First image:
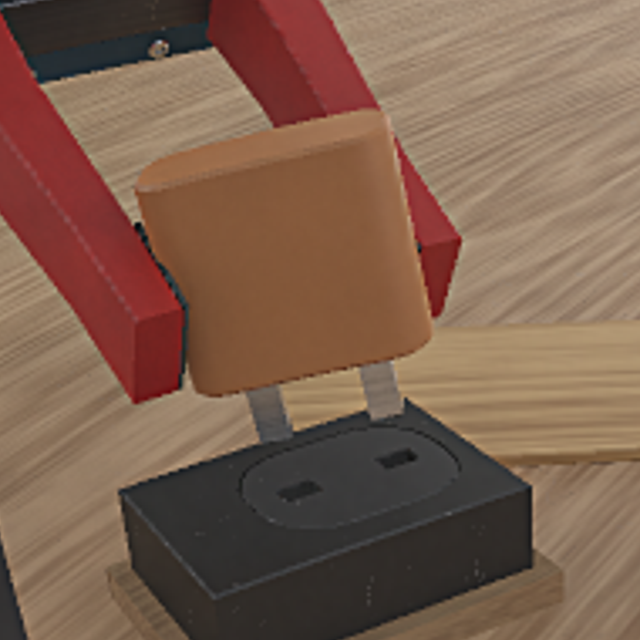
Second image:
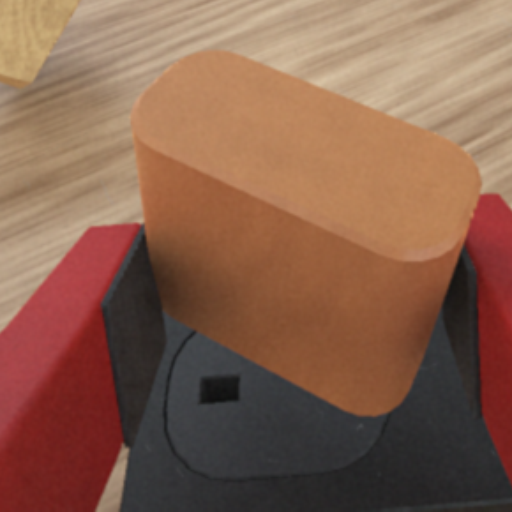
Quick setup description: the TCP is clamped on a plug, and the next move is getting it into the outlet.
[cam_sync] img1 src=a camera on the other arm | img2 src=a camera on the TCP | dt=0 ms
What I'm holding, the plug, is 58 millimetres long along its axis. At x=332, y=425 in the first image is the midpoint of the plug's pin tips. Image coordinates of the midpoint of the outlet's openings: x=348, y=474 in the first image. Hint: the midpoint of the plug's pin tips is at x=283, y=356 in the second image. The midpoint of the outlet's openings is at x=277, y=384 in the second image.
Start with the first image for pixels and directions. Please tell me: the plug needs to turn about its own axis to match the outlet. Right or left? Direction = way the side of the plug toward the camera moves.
Right
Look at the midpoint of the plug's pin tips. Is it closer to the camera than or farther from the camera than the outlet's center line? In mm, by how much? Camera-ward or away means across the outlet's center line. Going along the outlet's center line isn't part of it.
0.1 mm closer
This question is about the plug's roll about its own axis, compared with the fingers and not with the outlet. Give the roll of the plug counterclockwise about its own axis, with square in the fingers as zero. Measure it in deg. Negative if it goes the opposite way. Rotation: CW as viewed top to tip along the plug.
-30
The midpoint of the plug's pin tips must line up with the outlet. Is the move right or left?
Right
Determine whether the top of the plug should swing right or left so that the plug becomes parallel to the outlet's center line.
Right
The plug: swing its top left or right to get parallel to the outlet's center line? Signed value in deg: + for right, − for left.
+9
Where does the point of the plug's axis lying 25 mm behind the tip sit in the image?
x=301, y=309
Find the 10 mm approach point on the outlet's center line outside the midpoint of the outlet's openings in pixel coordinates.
x=345, y=429
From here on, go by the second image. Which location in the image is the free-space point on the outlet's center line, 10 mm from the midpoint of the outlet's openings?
x=271, y=355
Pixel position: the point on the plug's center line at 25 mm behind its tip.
x=290, y=279
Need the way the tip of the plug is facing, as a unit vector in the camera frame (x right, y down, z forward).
[-0.08, 0.74, 0.67]
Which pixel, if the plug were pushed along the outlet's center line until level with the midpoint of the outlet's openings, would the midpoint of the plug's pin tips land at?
x=289, y=388
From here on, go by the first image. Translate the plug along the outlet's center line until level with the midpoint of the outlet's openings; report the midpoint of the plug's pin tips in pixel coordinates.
x=336, y=475
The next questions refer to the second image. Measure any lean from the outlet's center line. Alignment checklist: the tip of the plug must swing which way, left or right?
right
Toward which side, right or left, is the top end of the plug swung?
right
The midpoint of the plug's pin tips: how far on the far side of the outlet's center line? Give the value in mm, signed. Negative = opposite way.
-1.4
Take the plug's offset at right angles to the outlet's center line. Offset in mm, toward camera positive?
1.4 mm
